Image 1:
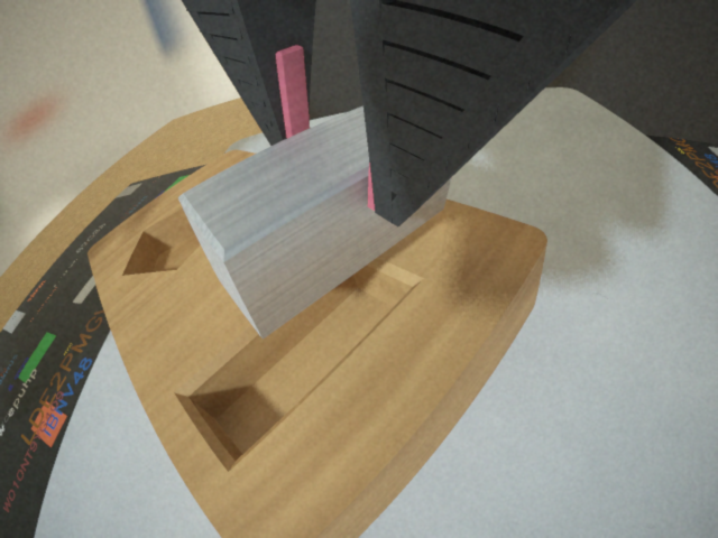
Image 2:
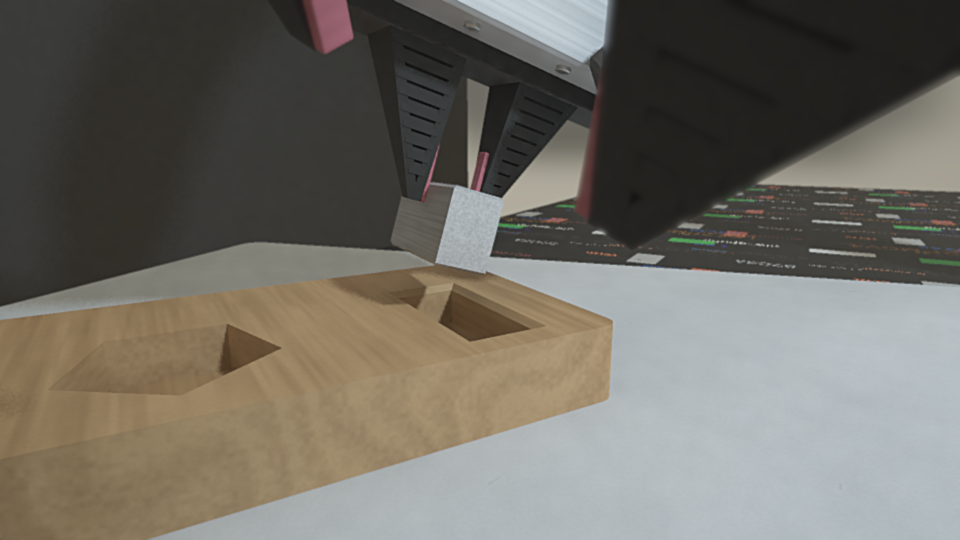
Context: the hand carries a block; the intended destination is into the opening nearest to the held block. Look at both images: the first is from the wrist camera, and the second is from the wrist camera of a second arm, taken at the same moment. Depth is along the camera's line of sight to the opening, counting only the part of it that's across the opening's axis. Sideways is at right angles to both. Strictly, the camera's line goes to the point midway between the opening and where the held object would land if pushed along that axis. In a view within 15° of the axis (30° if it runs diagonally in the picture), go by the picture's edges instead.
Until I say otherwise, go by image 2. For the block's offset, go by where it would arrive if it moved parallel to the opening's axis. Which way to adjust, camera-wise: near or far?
Near.
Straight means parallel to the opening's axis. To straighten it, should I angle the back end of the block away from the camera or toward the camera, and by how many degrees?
Toward the camera, 8 degrees
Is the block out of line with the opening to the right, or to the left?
left
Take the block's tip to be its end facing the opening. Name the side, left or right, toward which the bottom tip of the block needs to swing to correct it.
right
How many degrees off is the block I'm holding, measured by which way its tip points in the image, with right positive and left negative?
-15°
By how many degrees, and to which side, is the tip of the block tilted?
15° to the left
